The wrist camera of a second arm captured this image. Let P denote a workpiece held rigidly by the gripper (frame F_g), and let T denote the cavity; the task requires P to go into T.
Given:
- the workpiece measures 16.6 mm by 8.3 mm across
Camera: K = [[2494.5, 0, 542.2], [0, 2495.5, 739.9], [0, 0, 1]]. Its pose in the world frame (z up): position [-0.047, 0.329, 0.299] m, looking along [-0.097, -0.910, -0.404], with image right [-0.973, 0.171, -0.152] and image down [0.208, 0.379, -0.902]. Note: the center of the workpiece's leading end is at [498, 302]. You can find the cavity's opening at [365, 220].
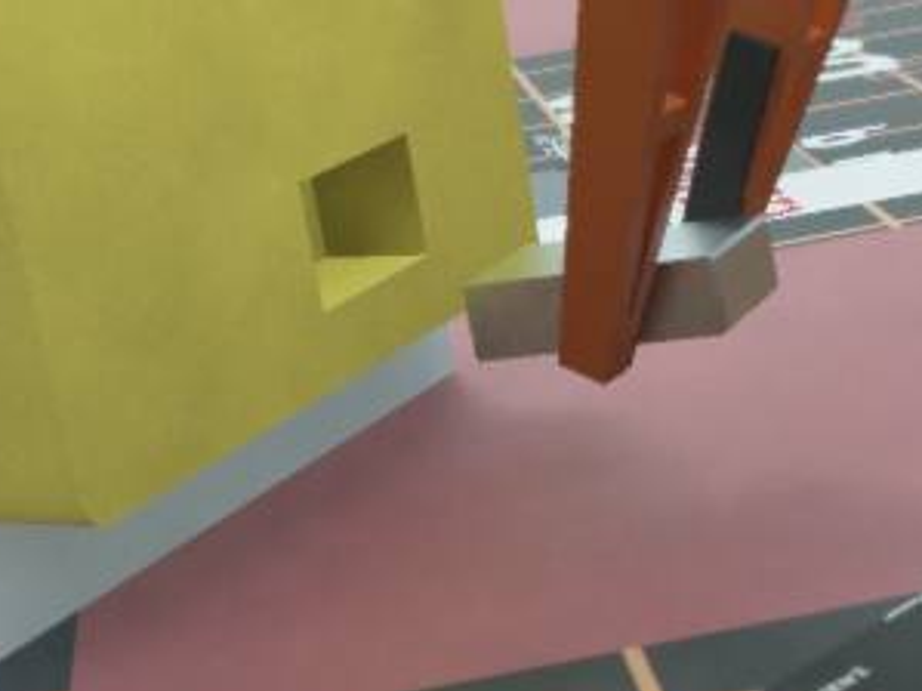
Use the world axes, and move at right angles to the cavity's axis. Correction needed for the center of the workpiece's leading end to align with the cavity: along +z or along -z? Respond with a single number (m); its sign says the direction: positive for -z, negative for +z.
-0.010
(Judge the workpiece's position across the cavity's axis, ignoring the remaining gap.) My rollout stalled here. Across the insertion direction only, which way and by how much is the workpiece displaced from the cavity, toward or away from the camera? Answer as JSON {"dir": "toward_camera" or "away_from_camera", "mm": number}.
{"dir": "away_from_camera", "mm": 4}
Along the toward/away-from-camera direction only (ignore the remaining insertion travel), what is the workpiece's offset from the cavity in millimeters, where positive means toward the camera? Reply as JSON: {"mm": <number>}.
{"mm": -4}
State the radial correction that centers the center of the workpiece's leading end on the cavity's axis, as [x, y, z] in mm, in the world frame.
[0.7, 0.9, 9.8]
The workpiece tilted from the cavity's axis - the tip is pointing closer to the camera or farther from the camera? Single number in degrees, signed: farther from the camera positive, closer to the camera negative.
-2.4
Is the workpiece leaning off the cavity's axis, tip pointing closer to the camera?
yes
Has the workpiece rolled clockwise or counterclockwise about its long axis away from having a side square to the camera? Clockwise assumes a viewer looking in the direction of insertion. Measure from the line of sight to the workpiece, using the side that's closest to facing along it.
counterclockwise
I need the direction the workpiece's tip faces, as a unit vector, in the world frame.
[0.82, -0.56, -0.08]
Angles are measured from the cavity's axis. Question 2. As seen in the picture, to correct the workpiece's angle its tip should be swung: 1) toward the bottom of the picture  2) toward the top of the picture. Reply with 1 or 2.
2
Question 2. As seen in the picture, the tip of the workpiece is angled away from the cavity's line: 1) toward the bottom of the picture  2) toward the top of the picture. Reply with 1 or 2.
1
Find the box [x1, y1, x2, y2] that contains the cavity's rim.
[298, 132, 427, 312]
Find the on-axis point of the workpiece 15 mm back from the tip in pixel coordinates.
[623, 287]
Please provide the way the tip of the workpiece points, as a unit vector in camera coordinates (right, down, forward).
[-0.89, 0.03, 0.46]
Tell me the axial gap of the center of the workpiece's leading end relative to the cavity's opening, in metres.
0.014
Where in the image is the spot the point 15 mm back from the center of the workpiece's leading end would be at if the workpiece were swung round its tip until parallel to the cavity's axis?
[621, 300]
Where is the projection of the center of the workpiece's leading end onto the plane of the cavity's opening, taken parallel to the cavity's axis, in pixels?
[387, 304]
